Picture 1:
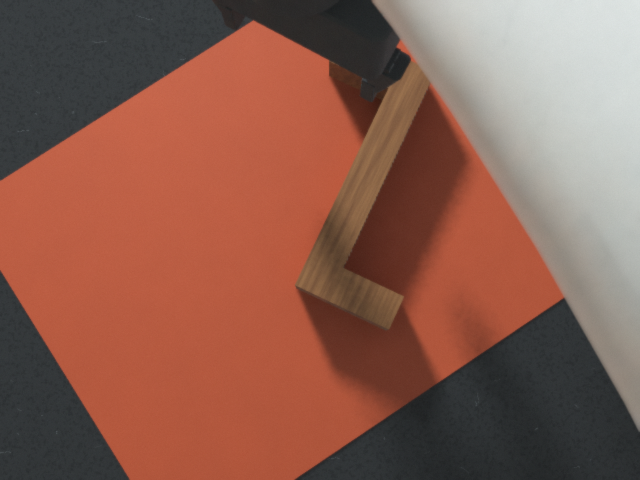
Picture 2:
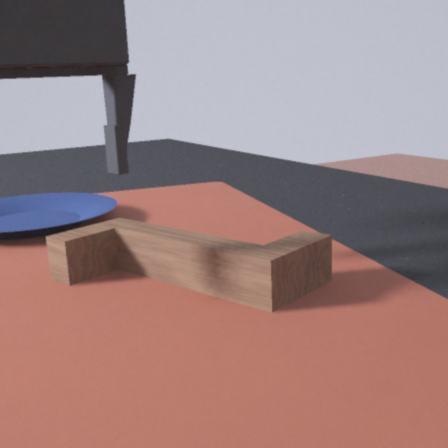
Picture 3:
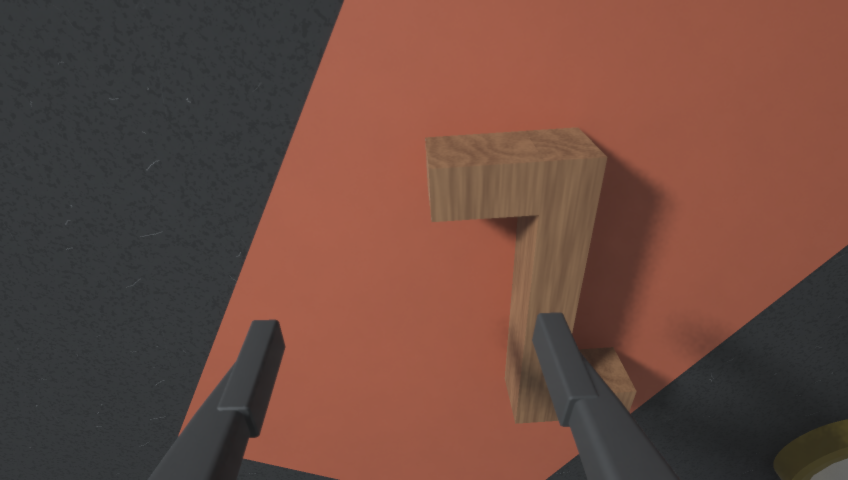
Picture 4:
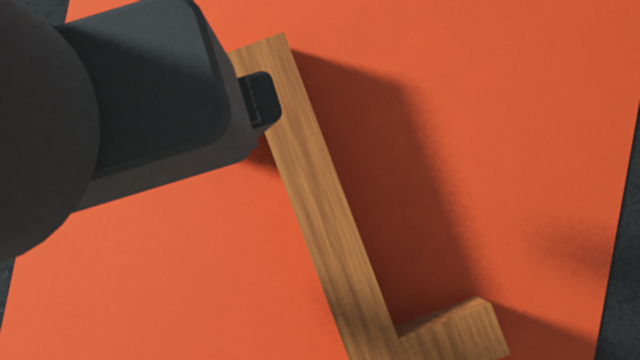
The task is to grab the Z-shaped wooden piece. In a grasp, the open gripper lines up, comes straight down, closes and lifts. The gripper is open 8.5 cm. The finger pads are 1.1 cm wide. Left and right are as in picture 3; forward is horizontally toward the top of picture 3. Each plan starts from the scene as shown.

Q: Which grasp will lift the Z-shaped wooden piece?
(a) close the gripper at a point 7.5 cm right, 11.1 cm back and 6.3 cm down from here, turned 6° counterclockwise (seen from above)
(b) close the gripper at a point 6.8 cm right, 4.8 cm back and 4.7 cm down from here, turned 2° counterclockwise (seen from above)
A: (b)

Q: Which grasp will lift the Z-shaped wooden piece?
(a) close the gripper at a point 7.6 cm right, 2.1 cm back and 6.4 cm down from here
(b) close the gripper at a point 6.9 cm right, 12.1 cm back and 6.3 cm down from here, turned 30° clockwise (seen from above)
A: (a)

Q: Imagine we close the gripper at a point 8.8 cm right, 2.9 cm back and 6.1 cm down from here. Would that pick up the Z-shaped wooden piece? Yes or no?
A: Yes
